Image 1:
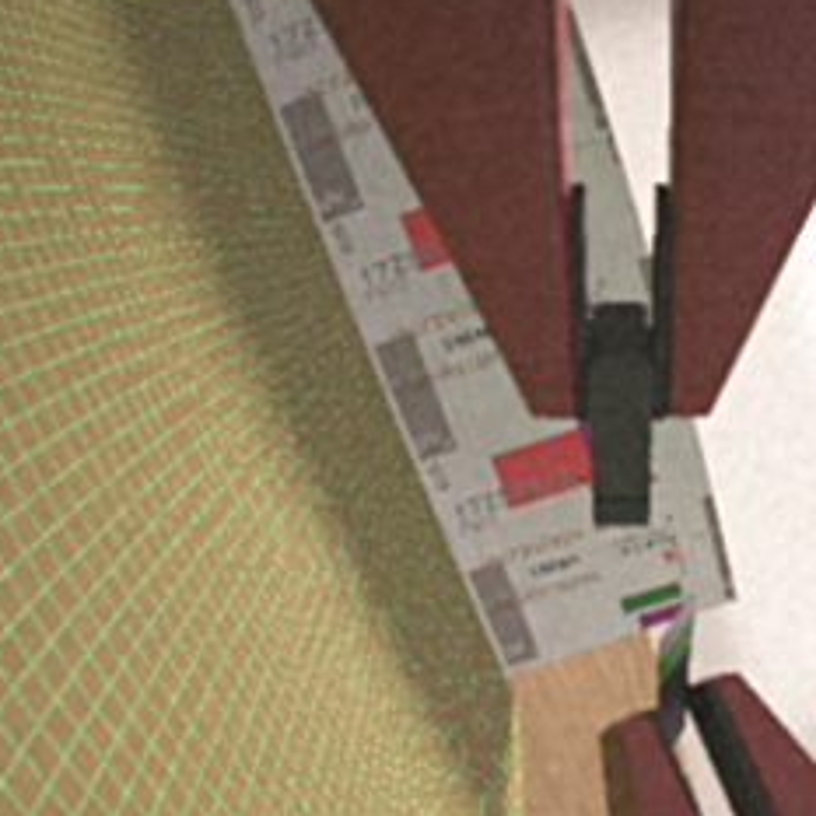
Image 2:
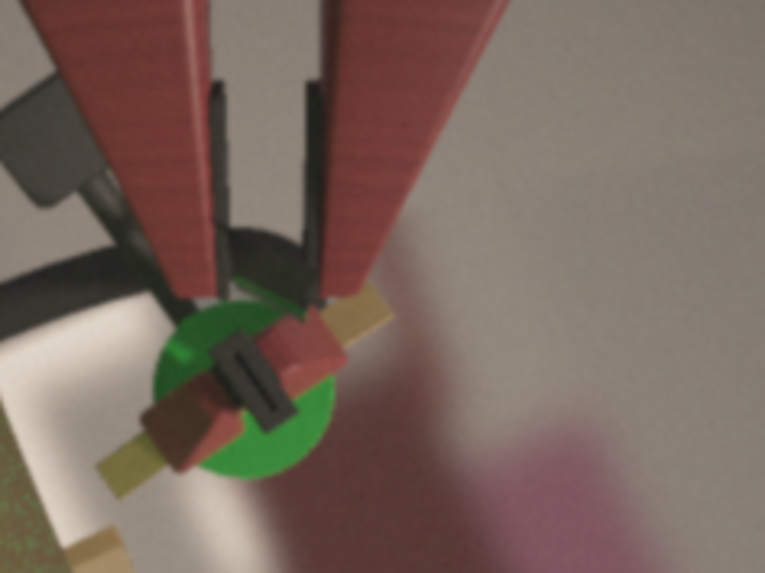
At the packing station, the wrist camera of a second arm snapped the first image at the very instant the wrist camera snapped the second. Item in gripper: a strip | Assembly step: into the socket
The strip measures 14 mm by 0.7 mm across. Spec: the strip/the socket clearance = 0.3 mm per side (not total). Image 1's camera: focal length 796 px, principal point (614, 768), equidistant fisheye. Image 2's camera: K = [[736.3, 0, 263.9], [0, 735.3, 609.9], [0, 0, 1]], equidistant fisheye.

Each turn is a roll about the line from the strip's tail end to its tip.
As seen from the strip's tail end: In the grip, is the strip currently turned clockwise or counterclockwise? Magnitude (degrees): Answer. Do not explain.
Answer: 29 degrees clockwise
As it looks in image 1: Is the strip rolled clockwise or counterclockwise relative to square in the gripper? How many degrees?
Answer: 29 degrees counterclockwise
